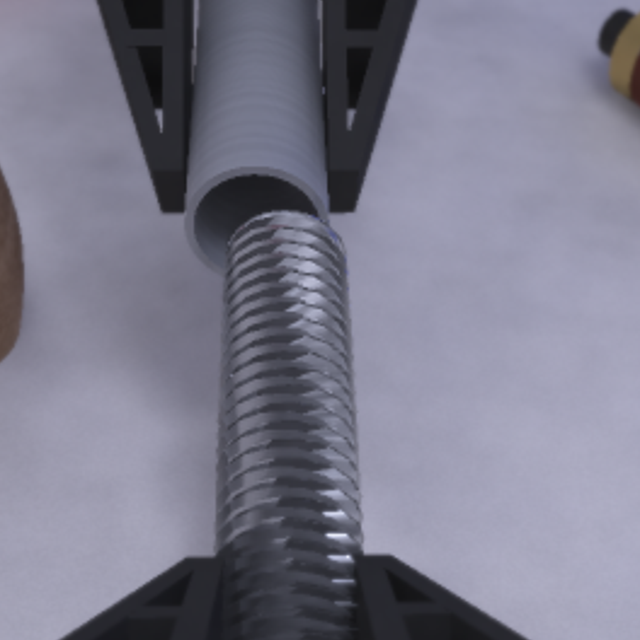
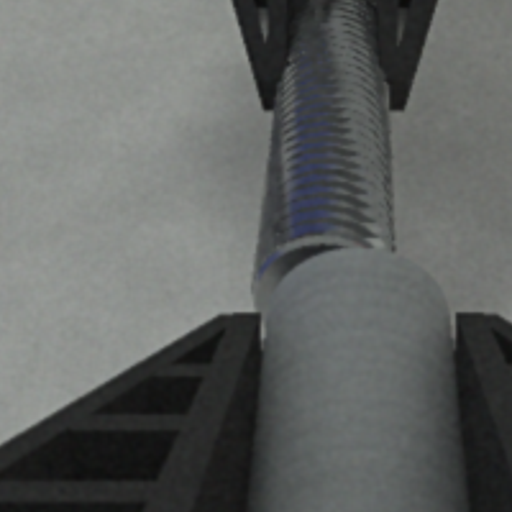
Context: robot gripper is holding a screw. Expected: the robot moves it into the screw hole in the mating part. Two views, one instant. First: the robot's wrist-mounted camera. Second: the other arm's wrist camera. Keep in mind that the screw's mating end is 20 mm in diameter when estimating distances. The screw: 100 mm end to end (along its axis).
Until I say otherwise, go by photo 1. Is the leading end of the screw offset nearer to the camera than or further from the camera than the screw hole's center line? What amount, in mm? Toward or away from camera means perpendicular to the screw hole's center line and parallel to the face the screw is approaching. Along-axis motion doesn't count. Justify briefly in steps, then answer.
Photo 1: tip at (285,258), screw hole at (257,228)
Photo 2: tip at (324,300), screw hole at (358,323)
Let g be the gap along the axis, d the offset away from photo 1's camera, and s the offset to the right in photo 1
s ≈ 4.5 mm
In photo 1 it looks 4.4 mm out along the axis: 0.63 g + 0.78 d - 0.02 s = 4.4
In photo 2 it looks 3.1 mm out along the axis: 0.61 g - 0.79 d - 0.02 s = 3.1
Solving: g = 6.2 mm, d = 0.7 mm
=> Further, 0.7 mm
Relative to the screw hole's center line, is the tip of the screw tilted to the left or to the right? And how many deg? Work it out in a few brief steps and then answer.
Tip at (285,258)
50 mm back along its center line: (288,509)
If it were straight, that would be at (288,509)
The difference has a component of 0.0 px to the right
At about 7.46 px/mm, that's 0.0 / 7.46 = 0.0 mm
Its back end leans asin(0.0 / 50) = 0° that way
=> 0 deg
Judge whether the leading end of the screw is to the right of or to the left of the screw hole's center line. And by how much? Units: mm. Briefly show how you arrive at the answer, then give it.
Tip at (285,258), screw hole at (257,228)
Gap along the axis ≈ 6.1 mm
Pushed straight in, it lands at (285,232)
Its miss has a component of 28.0 px to the right
Scale that way ≈ 6.15 px/mm
Offset = 28.0 / 6.15 = 4.6 mm
=> Right, 4.6 mm
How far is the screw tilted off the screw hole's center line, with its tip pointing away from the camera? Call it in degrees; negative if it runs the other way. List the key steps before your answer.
Tip at (285,258)
50 mm back along its center line: (288,509)
If it were straight, that would be at (288,509)
The difference has a component of 0.0 px further from the camera
At about 4.42 px/mm, that's 0.0 / 4.42 = 0.0 mm
Its back end leans asin(0.0 / 50) = 0° that way
=> 0
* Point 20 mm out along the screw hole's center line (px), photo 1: (256,315)
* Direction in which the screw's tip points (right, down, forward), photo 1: [-0.03, -0.84, 0.54]
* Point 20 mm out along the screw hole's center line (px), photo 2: (358,237)
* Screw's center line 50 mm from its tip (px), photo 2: (331,122)
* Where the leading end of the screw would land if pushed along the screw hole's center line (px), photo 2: (323,329)
